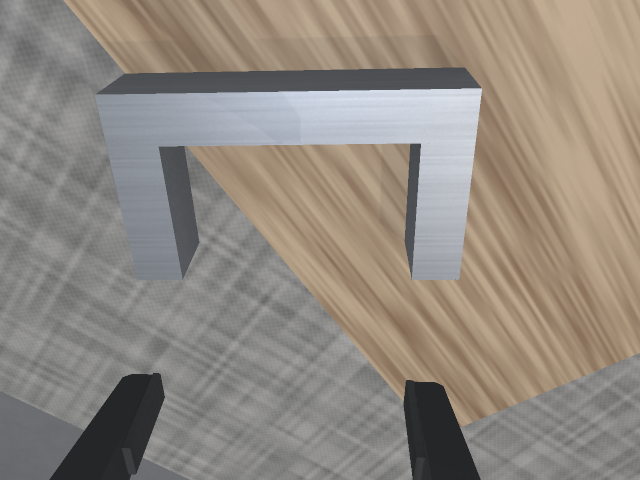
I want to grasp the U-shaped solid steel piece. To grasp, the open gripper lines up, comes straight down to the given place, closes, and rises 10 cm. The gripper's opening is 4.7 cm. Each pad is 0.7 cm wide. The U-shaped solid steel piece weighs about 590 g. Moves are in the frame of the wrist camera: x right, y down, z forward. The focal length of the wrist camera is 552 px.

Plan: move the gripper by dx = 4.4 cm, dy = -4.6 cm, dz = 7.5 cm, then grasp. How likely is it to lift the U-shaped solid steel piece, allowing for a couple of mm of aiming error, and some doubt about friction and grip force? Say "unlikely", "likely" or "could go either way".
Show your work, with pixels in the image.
Open fingertips: (360, 185) and (503, 188)
Their height above the table: 0.8 cm
Way in: clear.
The fingers overlap it by 1.7 cm from their tips.
Width at the pads: 1.5 cm
Once gripped, the pads press on it head-on.
Weight: about 590 g
Center of mass: (292, 151), 4.8 cm horizontally from the middle of where it's gripped
The pads can hold that.
Answer: likely

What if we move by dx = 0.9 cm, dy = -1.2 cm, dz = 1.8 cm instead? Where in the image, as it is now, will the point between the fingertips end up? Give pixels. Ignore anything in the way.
(326, 312)
